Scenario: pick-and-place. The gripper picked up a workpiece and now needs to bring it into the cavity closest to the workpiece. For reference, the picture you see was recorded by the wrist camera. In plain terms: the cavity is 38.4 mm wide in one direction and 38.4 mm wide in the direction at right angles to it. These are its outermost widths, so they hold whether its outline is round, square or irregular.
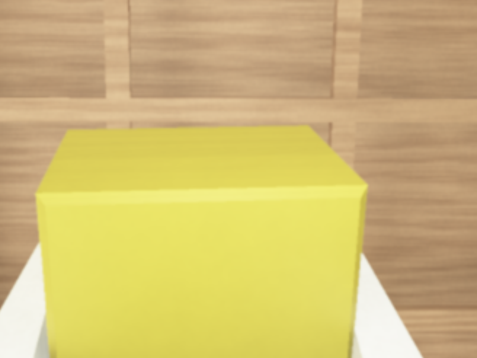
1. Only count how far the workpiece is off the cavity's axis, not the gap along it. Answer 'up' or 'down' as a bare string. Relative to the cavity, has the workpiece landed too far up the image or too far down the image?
up

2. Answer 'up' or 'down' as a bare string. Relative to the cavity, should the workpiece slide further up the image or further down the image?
down

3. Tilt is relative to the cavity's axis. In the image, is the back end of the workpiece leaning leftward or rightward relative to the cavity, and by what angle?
Rightward, 3.8°

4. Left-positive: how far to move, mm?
-8 mm

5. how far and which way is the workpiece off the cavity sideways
8 mm left

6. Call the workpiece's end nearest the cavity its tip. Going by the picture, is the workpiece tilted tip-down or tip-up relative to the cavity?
tip-up

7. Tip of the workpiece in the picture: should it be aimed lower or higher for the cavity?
lower
